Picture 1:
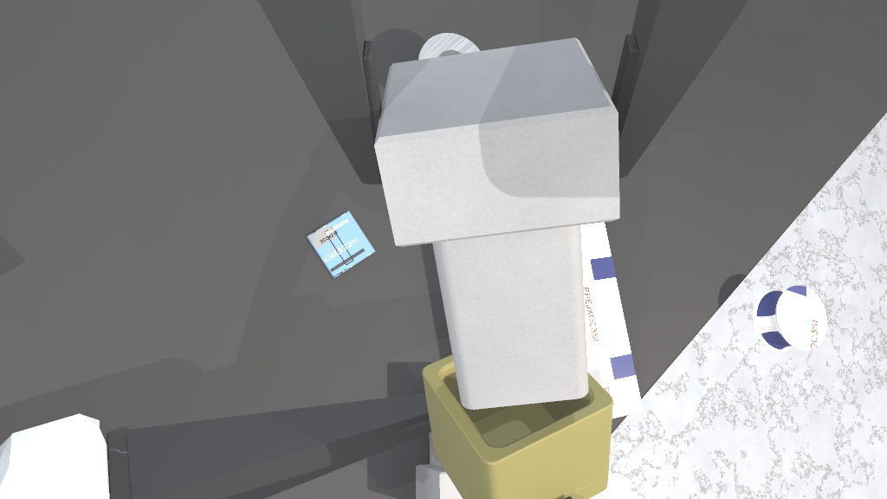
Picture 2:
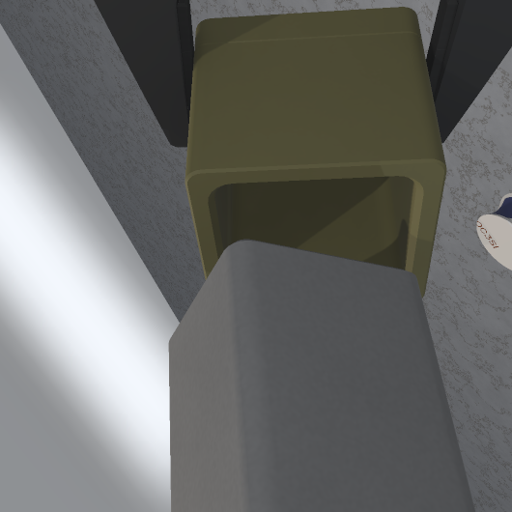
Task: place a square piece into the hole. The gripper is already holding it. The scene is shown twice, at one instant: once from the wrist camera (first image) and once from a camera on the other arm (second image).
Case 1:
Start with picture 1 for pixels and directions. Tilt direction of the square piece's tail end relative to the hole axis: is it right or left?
Left
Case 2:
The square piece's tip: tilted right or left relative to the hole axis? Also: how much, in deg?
Right, 3 deg
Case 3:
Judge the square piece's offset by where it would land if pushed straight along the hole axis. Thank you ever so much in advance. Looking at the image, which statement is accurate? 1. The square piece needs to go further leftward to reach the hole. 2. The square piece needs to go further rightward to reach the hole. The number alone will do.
1
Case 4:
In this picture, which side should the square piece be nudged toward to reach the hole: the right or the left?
It should be nudged toward the left.
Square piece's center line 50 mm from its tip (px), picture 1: (500, 190)
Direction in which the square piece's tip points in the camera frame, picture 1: [0.14, 0.83, 0.53]
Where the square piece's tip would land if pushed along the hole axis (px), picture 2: (285, 244)
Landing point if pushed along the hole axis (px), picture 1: (521, 397)
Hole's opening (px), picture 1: (514, 384)
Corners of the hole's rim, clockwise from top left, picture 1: (437, 371), (531, 330), (596, 398), (493, 448)
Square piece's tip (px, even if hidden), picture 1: (520, 364)
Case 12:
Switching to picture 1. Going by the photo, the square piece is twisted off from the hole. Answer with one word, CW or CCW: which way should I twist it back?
CCW
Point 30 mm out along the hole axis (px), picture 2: (324, 416)
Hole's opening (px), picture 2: (315, 245)
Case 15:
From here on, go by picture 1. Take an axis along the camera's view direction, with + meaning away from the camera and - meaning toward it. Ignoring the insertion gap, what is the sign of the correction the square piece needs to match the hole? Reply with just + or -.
+
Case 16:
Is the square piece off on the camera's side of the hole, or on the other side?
the camera's side
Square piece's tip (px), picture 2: (287, 307)
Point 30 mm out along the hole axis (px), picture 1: (509, 299)
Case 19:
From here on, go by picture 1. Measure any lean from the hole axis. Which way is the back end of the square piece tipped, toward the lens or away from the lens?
Away from the lens
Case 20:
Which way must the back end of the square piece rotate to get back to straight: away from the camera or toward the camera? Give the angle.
Toward the camera, 4°
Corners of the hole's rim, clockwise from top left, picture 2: (212, 188), (418, 179), (403, 293), (231, 299)
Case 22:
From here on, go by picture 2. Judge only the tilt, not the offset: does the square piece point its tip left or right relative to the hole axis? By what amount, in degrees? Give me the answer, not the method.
Left, 5 deg
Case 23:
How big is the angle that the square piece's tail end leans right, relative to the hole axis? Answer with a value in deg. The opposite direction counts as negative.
5
